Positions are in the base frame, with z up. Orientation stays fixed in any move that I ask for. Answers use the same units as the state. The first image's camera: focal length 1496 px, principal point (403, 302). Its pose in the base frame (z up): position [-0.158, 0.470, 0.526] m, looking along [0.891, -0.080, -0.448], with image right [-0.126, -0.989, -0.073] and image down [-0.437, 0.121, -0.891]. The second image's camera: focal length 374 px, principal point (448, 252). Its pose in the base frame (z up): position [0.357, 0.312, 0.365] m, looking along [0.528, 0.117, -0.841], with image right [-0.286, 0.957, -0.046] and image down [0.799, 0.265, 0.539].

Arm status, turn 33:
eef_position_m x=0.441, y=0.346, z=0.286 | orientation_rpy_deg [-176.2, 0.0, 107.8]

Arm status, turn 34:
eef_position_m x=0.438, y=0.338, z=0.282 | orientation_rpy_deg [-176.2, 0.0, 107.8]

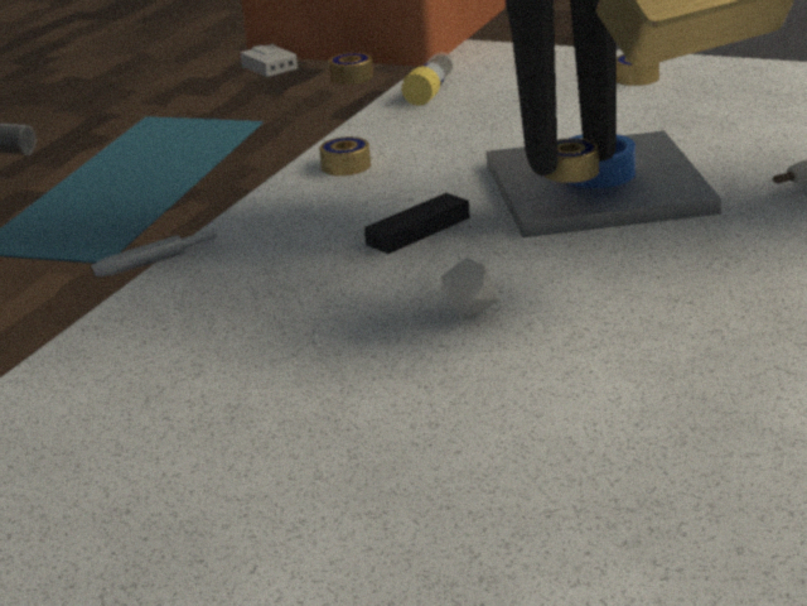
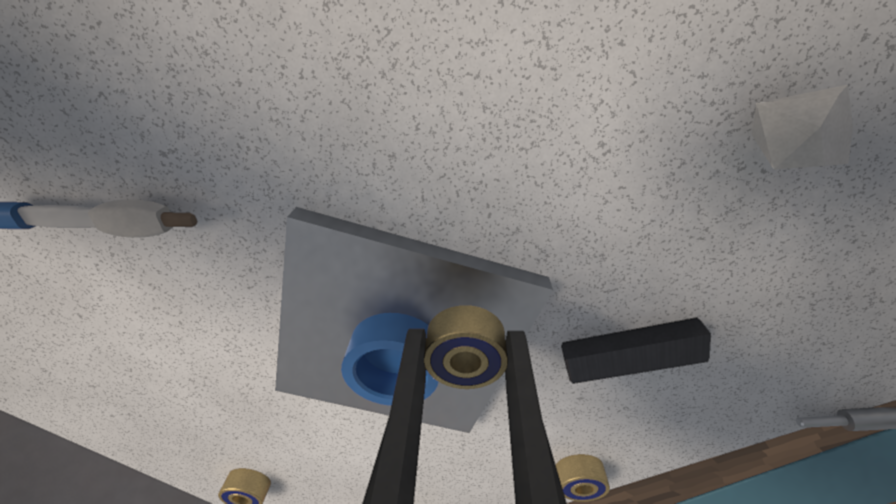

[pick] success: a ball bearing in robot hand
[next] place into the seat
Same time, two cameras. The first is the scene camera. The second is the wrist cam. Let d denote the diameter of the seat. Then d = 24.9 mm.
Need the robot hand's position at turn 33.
x=0.441, y=0.346, z=0.286
